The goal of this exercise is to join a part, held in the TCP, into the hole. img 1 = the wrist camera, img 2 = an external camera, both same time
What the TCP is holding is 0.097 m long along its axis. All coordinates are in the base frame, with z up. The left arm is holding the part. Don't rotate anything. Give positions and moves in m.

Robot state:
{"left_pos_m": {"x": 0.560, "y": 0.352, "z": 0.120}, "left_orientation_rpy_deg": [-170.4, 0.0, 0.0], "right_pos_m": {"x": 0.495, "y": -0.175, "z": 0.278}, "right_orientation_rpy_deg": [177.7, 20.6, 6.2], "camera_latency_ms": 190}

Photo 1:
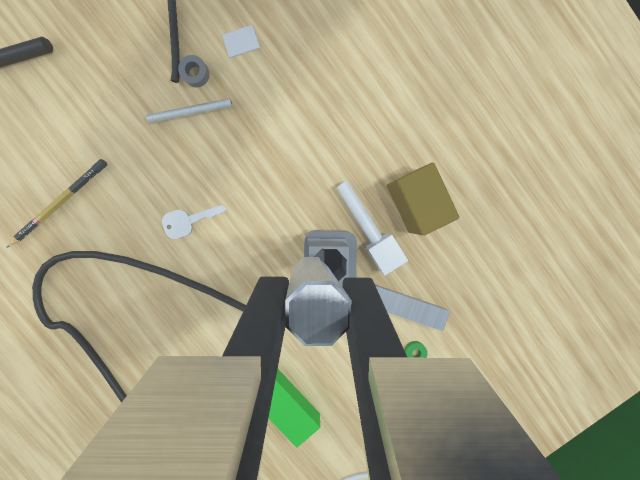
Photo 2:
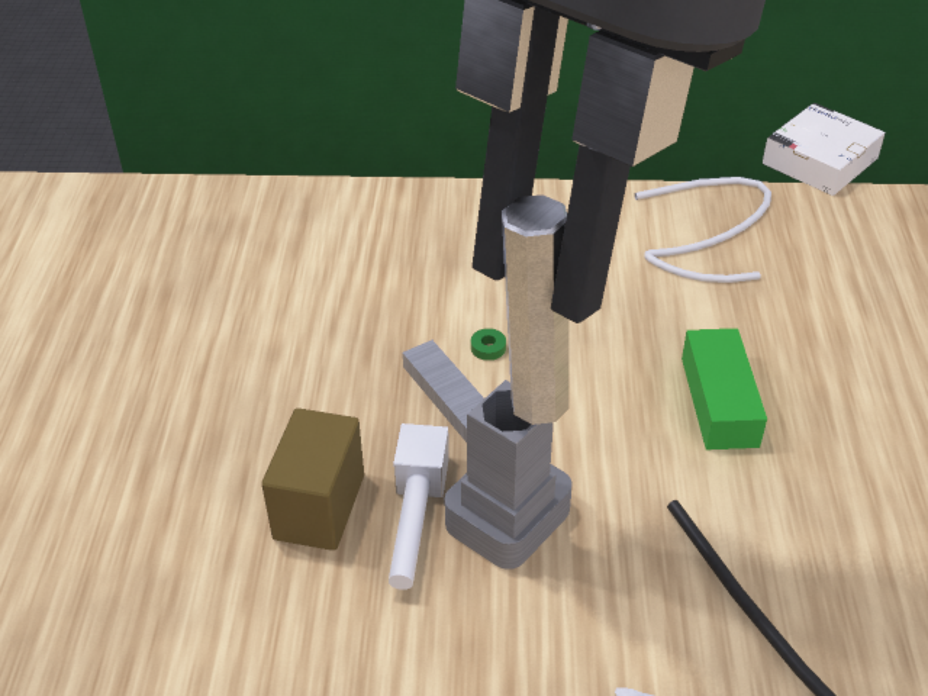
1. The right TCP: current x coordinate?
0.495 m
